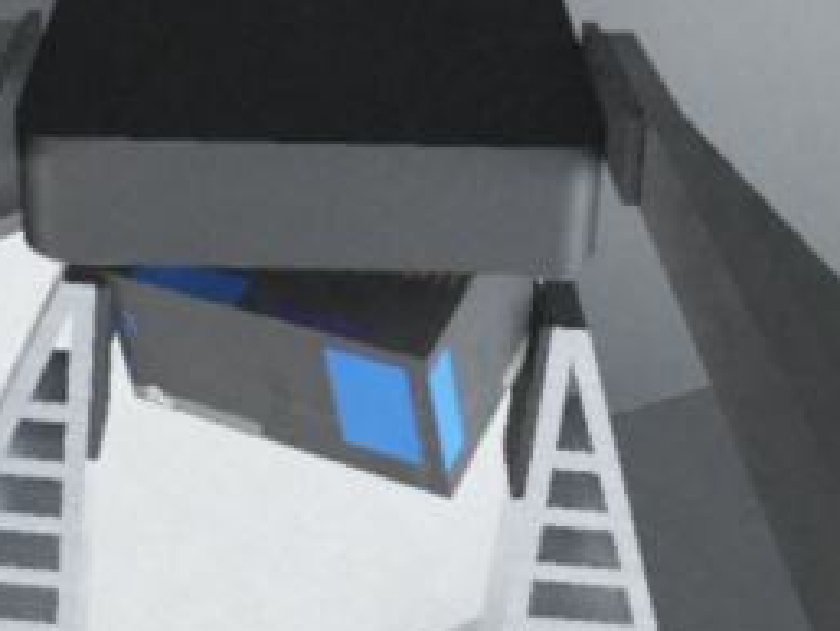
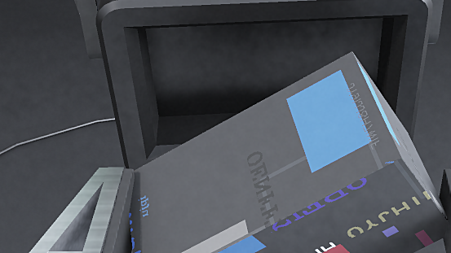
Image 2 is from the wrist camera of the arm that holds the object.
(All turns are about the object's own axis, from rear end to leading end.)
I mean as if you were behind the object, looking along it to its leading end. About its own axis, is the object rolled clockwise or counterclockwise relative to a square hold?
counterclockwise

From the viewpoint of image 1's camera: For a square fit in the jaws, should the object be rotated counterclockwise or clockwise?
counterclockwise

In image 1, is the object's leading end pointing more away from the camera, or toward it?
toward

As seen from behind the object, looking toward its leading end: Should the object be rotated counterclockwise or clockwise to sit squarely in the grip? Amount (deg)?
27° clockwise
